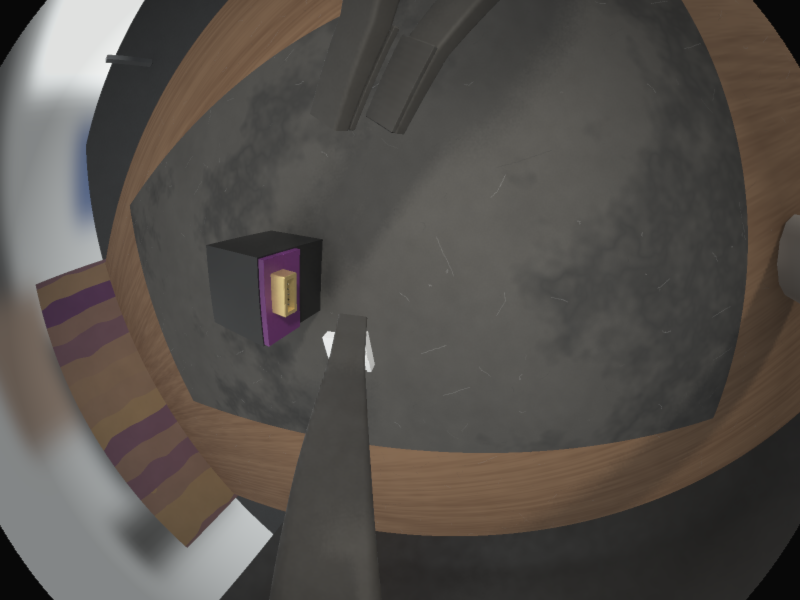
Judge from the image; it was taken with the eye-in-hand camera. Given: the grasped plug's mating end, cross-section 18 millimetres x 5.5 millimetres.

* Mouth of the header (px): [290, 295]
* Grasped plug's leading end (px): [328, 349]
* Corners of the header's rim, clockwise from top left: [287, 280], [294, 277], [294, 308], [287, 312]
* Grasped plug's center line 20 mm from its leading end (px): [365, 352]
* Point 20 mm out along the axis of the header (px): [320, 304]
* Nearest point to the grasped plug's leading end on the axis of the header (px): [337, 309]
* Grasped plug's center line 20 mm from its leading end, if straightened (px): [364, 362]
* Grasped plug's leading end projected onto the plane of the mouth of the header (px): [283, 332]

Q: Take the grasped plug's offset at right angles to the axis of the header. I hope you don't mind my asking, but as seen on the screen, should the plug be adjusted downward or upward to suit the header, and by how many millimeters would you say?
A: Upward, 20.3 mm

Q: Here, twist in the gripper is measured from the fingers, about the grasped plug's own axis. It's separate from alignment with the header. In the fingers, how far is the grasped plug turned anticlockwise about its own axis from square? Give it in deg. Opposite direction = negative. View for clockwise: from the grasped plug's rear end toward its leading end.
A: -1.8

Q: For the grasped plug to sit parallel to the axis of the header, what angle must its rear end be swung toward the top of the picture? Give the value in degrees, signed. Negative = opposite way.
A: -14.5

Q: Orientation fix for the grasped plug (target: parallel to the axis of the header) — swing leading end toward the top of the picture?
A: Yes

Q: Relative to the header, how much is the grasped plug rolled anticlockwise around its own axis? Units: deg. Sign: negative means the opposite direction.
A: 6.0

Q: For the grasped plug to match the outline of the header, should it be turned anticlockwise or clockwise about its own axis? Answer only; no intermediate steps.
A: Clockwise
